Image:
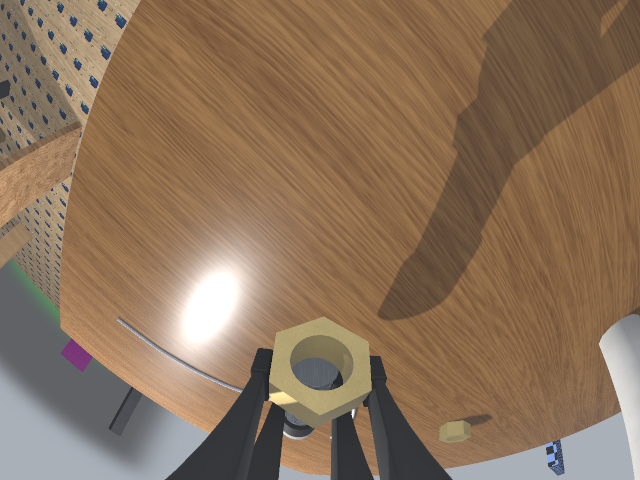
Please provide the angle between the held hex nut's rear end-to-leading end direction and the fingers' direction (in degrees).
64°
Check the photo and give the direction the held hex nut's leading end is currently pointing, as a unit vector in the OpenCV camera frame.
[-0.12, 0.77, 0.63]
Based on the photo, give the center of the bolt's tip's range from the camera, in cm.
14.0 cm
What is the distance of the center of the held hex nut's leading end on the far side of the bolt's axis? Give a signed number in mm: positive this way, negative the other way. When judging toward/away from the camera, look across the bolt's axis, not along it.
-9.6
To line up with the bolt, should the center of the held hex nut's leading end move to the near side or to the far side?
far side
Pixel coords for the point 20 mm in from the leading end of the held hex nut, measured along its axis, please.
x=322, y=362
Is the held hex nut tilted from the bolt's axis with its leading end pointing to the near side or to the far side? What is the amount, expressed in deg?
near side, 1°
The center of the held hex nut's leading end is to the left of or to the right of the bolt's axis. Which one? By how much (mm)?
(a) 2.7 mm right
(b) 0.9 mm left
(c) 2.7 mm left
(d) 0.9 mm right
a
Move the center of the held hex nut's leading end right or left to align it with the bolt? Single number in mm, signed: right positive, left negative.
-2.7
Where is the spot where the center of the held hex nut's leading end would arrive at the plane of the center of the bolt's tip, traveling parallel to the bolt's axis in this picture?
x=315, y=383
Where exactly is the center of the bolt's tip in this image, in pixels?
x=315, y=363
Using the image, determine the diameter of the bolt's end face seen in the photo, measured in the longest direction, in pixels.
46 px
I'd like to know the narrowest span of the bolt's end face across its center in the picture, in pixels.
40 px
